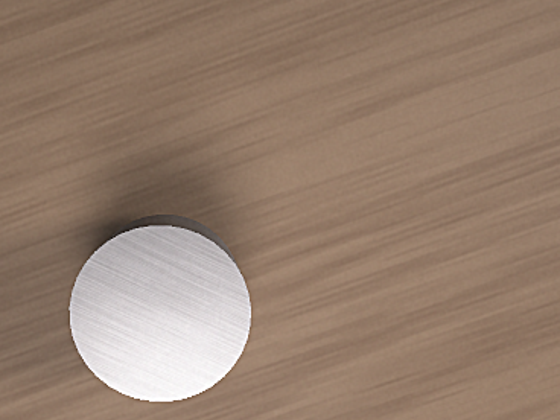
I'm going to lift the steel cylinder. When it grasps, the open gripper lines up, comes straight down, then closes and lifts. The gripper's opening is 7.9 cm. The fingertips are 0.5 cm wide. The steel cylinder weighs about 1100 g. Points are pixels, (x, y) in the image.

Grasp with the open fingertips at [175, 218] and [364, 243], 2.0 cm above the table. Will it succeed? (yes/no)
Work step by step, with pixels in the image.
Way in: a finger hits the steel cylinder at [149, 226].
Answer: no
